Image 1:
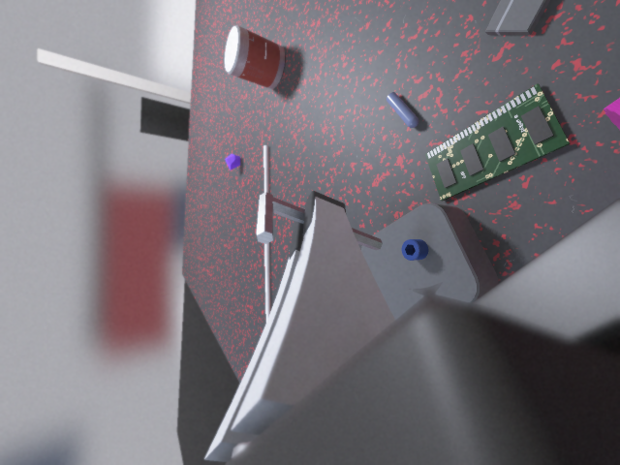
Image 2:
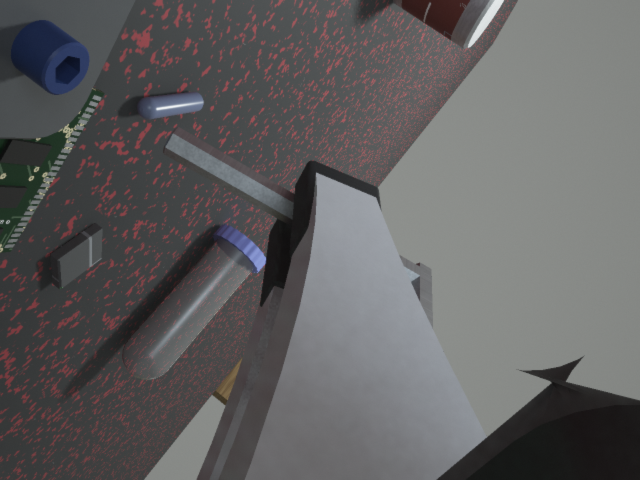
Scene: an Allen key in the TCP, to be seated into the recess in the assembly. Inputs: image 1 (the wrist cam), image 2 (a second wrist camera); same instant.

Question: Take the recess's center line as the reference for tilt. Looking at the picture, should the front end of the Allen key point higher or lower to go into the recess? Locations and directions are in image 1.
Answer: higher

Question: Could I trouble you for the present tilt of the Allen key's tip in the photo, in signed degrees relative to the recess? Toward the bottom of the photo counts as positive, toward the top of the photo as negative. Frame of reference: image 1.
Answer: +18°

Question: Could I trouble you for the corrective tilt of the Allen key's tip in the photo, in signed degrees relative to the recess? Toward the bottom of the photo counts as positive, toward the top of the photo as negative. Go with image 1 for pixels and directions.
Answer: -18°

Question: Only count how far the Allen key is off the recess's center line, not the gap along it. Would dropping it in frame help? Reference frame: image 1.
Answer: Yes

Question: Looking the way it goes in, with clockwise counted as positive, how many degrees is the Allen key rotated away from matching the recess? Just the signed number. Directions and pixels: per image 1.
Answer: -18

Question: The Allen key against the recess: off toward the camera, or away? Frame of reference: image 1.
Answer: away

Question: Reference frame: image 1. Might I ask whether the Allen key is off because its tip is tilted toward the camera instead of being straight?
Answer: Yes
